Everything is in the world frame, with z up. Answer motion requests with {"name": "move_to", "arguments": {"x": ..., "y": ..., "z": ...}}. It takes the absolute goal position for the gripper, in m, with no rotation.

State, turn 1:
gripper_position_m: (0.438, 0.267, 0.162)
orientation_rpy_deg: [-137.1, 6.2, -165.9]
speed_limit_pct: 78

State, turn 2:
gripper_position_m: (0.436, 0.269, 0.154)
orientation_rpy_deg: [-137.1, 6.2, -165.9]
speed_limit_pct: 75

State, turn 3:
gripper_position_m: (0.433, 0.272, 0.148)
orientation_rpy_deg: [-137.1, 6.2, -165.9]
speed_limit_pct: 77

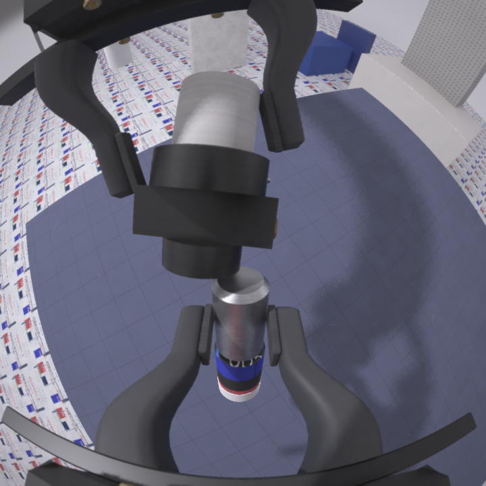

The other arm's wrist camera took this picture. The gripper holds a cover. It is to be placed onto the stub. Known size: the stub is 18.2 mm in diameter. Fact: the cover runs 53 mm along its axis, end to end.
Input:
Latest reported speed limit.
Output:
77%
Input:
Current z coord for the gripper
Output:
0.148 m
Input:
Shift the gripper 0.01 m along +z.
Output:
{"name": "move_to", "arguments": {"x": 0.433, "y": 0.272, "z": 0.158}}
